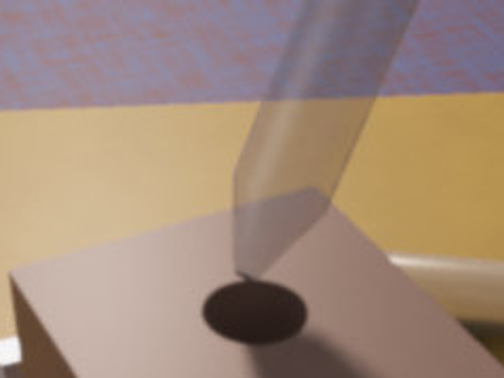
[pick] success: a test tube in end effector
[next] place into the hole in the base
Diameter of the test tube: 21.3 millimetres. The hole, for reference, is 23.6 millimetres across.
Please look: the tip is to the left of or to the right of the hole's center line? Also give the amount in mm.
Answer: Left, 3 mm
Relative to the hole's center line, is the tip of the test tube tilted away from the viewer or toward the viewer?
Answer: Toward
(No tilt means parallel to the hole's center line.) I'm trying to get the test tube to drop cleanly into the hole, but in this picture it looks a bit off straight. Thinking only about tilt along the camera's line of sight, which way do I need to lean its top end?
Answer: Toward the camera
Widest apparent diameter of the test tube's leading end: 24 px
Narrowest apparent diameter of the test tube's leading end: 5 px
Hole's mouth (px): (254, 311)
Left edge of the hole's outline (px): (201, 309)
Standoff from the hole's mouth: 7 mm
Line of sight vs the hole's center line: 52.7 degrees
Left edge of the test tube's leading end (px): (233, 271)
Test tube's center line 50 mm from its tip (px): (340, 47)
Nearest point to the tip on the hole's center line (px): (256, 284)
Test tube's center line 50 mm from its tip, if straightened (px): (255, 54)
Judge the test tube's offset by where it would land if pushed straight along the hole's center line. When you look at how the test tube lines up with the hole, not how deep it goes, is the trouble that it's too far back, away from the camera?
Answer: Yes
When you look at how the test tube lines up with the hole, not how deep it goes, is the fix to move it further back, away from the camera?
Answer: No
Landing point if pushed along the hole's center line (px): (243, 303)
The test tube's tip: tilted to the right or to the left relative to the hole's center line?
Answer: Left
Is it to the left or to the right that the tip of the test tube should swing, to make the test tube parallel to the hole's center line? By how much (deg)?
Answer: Right, 19.9 degrees
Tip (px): (244, 276)
